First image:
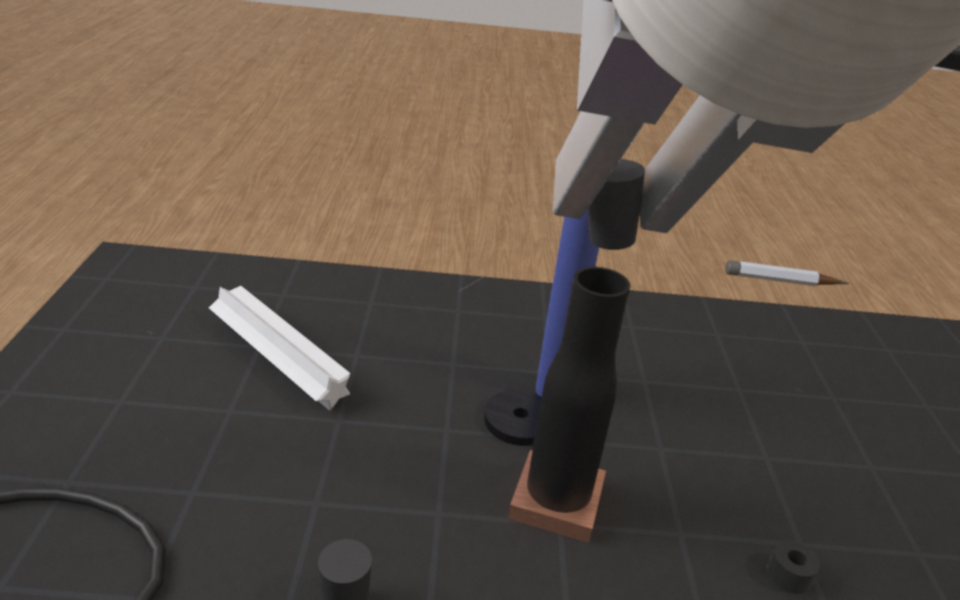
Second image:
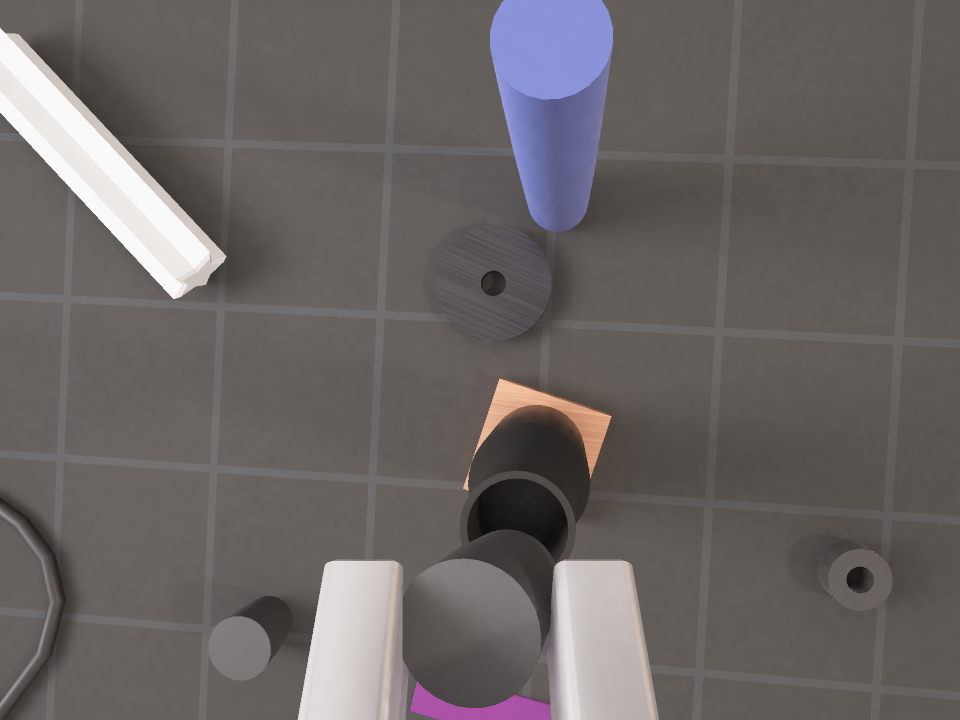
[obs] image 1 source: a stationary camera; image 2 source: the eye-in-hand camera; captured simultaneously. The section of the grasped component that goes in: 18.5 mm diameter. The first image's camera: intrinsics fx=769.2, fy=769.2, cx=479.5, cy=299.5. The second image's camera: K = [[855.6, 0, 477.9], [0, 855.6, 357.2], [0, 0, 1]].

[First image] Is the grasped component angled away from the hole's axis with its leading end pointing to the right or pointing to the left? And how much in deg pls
Right, 8.0°
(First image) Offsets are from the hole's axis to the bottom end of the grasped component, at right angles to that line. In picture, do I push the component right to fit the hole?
No
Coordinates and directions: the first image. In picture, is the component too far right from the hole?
Yes
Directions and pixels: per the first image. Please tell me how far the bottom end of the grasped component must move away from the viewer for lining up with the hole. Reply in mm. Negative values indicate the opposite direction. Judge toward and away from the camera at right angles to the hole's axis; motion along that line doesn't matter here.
3.8
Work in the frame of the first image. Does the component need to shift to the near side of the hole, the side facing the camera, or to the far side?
far
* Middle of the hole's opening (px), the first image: (602, 281)
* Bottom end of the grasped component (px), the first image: (612, 239)
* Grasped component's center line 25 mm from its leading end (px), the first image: (615, 174)
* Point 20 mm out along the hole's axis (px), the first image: (611, 234)
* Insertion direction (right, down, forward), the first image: [-0.09, 0.84, 0.54]
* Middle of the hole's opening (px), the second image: (517, 528)
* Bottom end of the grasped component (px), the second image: (509, 579)
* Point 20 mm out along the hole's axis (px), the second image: (510, 555)
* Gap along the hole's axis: 20.1 mm
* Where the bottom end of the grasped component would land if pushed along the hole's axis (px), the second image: (516, 549)
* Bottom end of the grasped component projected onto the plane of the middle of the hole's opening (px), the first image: (603, 286)
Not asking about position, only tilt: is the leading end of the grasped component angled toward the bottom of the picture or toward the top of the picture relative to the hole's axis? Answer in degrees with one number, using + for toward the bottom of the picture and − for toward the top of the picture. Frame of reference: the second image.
0.3
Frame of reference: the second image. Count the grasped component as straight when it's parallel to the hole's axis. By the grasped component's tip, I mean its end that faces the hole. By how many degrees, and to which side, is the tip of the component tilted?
8.2° to the right
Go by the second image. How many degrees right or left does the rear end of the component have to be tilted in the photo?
8.2° right.
